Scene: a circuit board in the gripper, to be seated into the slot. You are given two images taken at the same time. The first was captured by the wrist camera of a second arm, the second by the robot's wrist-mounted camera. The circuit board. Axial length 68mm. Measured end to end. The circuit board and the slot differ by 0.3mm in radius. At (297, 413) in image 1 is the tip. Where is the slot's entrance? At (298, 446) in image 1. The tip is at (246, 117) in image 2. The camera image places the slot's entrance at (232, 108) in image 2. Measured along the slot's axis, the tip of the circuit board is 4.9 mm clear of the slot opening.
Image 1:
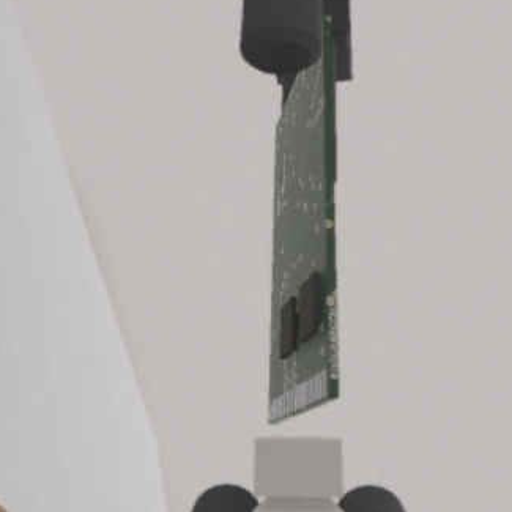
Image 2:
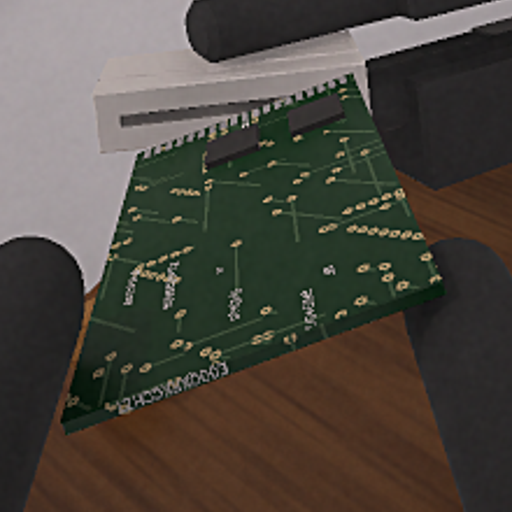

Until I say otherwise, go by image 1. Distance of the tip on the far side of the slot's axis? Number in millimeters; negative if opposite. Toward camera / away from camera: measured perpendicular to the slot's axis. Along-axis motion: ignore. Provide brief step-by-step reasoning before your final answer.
Image 1: tip at (297, 413), slot at (298, 446)
Image 2: tip at (246, 117), slot at (232, 108)
Let g be the gap along the axis, d the offset away from image 1's camera, and s the offset to the right in image 1
s ≈ -0.1 mm
In image 1 it looks 5.0 mm out along the axis: 1.0 g - 0.05 d = 5.0
In image 2 it looks 2.4 mm across the axis (right is positive): -1.0 d - 0.1 s = 2.4
Solving: g = 4.9 mm, d = -2.4 mm
So: -2.4

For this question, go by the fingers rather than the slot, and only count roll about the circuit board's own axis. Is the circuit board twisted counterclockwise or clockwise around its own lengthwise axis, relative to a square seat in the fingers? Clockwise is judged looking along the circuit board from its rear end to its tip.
Counterclockwise

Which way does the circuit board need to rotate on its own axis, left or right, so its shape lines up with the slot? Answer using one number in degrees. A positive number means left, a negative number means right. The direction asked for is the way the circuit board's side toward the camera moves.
14

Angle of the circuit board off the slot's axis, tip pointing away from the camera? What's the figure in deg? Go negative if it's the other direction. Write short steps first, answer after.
Tip at (297, 413)
50 mm back along its center line: (298, 151)
If it were straight, that would be at (296, 150)
The difference has a component of 1.3 px away from the camera
At about 2.49 px/mm, that's 1.3 / 2.49 = 0.5 mm
Its rear end leans asin(0.5 / 50) = 1° that way, so its tip points toward the camera
So: -1

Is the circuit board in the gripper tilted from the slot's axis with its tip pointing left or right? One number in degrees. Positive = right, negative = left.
0

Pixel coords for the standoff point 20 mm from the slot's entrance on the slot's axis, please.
(297, 326)

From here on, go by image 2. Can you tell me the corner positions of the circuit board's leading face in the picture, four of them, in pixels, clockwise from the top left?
(138, 152), (351, 72), (354, 81), (141, 161)

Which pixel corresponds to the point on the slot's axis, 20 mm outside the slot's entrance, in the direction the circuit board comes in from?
(233, 152)

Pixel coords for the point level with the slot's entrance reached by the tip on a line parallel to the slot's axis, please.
(245, 107)

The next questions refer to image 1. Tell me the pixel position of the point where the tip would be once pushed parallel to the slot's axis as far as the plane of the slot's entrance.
(297, 445)

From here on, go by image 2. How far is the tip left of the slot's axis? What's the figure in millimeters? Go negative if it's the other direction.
-2.4

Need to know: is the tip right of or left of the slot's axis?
Right
